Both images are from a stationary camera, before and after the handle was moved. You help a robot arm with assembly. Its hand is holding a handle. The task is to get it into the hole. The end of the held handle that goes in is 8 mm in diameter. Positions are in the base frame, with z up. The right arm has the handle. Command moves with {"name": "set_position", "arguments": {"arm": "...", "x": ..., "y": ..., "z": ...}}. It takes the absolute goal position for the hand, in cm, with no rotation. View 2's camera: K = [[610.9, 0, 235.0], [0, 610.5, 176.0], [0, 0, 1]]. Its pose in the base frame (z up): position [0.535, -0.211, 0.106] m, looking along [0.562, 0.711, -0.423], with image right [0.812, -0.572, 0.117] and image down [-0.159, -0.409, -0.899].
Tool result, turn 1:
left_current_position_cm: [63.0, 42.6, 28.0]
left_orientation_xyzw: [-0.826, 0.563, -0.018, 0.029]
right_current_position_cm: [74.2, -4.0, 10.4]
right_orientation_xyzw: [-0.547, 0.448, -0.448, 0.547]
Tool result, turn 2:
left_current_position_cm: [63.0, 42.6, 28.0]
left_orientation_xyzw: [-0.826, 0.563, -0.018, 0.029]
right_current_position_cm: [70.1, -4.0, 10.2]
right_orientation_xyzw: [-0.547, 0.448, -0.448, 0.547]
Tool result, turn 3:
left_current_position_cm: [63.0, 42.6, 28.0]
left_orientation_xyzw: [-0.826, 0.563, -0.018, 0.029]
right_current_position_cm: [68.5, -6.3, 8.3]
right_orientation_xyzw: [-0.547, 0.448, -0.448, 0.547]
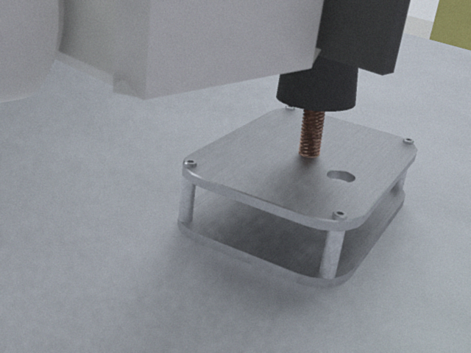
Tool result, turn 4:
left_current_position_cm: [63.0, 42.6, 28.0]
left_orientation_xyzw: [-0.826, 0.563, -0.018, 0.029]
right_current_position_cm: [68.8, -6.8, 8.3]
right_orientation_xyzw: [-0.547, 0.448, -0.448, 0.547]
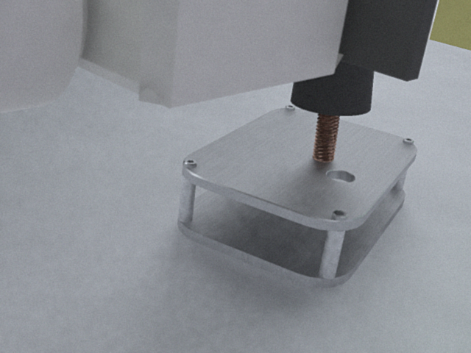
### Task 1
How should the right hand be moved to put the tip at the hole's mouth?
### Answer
{"name": "set_position", "arguments": {"arm": "right", "x": 68.4, "y": -8.1, "z": 8.3}}
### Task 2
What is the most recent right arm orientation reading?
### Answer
[-0.547, 0.448, -0.448, 0.547]
